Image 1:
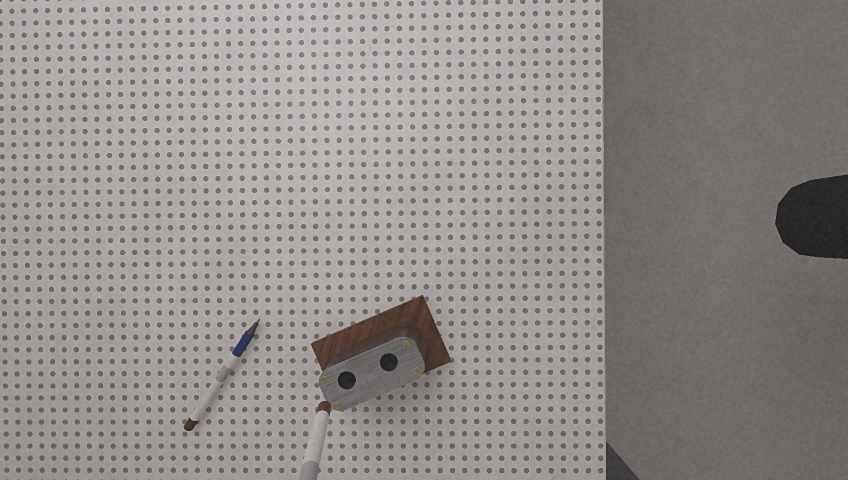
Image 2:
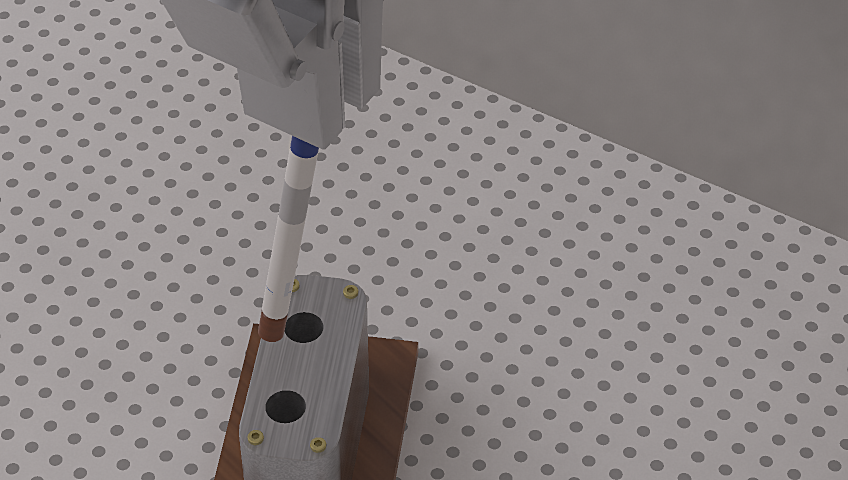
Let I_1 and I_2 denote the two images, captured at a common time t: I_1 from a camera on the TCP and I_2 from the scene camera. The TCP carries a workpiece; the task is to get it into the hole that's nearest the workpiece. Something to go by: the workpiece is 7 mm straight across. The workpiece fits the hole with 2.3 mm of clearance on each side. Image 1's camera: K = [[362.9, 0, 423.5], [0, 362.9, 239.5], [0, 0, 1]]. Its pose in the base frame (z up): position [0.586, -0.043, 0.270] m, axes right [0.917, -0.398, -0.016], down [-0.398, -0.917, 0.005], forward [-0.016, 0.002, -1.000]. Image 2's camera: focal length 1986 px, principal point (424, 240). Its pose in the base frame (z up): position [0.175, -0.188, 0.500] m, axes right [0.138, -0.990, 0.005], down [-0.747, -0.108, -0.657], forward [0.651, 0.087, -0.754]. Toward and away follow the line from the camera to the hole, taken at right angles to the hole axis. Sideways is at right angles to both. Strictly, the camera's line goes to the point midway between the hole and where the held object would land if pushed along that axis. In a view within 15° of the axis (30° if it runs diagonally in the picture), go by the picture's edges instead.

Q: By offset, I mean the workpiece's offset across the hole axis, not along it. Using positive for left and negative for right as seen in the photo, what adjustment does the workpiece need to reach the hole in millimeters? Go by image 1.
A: -3 mm
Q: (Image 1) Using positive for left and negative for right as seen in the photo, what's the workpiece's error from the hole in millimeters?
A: +3 mm
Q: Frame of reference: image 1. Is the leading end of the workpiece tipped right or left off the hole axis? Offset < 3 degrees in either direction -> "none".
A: left
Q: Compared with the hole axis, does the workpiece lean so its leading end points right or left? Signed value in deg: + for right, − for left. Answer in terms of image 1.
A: -11
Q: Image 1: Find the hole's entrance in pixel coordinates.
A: (346, 380)
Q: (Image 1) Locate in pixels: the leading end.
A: (324, 406)
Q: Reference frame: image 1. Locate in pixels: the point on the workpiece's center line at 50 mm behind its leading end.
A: (308, 476)
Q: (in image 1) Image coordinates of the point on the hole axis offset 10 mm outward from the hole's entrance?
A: (343, 386)
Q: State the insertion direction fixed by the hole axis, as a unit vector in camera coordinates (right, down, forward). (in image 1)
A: [0.02, 0.00, 1.00]
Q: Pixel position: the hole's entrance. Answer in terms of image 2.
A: (285, 406)
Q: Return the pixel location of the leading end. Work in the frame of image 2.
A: (270, 334)
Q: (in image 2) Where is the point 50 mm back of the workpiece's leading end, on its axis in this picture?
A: (294, 202)
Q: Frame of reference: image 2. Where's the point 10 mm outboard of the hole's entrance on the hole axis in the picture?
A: (283, 385)
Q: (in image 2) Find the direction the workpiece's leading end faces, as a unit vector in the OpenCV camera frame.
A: [-0.17, 0.70, 0.69]
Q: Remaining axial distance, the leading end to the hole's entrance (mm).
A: 36 mm
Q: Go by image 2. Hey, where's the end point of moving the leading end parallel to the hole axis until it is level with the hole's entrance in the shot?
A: (277, 414)
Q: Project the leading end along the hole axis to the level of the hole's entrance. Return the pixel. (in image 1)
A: (341, 379)
